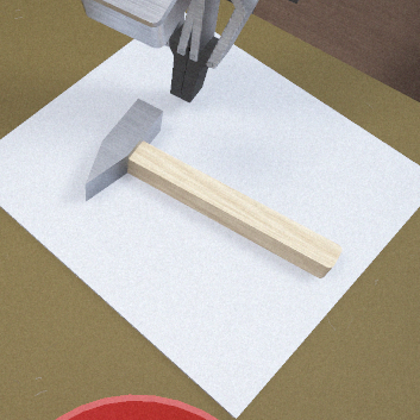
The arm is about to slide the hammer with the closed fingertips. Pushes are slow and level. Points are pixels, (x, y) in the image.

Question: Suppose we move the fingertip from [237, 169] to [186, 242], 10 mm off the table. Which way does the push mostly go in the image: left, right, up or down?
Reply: down

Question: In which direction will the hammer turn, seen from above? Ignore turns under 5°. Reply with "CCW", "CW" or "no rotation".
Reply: CW
